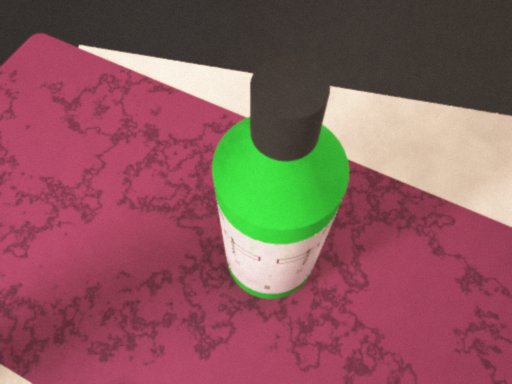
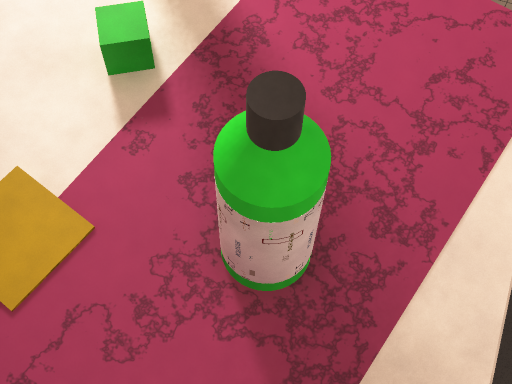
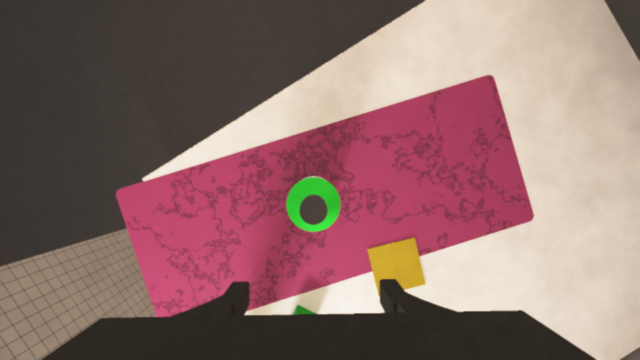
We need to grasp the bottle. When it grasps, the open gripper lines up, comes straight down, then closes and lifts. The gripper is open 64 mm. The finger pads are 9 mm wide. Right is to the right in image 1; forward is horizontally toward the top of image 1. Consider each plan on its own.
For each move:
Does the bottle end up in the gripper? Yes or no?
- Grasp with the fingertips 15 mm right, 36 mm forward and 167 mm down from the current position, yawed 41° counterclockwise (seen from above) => No
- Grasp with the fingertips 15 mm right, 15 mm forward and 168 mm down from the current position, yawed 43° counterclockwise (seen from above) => Yes
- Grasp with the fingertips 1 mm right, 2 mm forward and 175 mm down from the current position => No
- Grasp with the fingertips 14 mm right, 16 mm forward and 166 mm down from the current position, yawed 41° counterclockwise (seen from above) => Yes
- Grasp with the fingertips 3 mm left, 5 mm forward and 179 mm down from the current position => No
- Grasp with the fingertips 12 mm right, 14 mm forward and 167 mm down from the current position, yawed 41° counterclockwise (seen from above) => Yes
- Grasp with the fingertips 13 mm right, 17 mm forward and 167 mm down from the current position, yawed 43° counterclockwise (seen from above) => Yes
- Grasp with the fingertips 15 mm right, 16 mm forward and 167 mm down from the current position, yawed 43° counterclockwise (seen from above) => Yes
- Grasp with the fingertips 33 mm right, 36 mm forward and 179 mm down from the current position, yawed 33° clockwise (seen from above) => No
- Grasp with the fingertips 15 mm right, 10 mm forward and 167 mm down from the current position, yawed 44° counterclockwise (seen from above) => Yes
